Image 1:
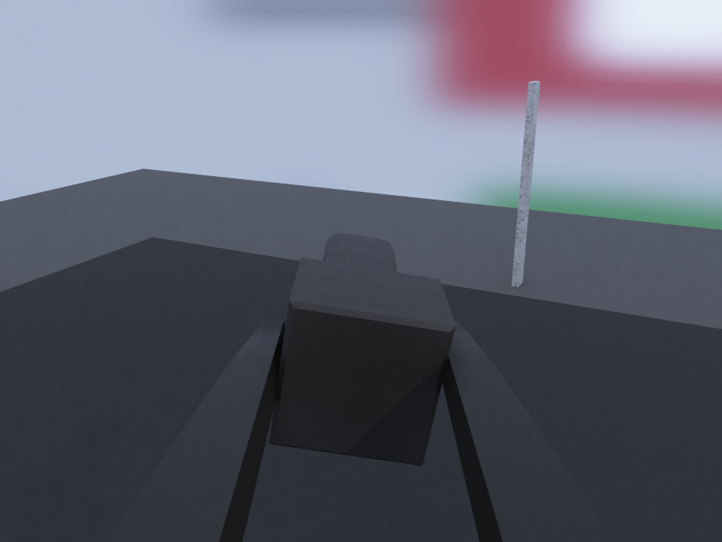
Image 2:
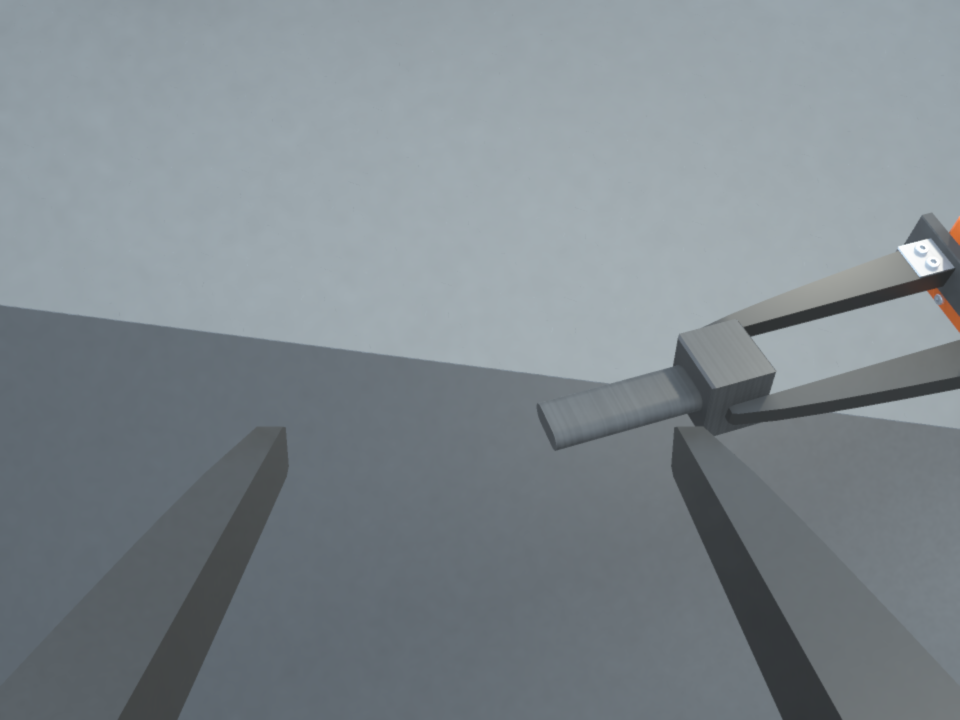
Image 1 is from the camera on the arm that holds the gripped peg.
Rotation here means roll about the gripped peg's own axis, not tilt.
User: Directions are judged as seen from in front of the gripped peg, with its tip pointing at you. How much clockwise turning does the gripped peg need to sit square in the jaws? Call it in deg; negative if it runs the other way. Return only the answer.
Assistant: 9.6
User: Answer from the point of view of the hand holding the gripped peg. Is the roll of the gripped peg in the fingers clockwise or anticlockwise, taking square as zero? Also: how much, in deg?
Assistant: Clockwise, 9.6 degrees
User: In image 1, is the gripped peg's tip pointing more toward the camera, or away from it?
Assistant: Away
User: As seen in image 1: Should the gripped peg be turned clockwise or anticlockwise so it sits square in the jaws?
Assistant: Anticlockwise
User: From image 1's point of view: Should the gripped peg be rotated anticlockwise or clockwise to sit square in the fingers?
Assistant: Anticlockwise
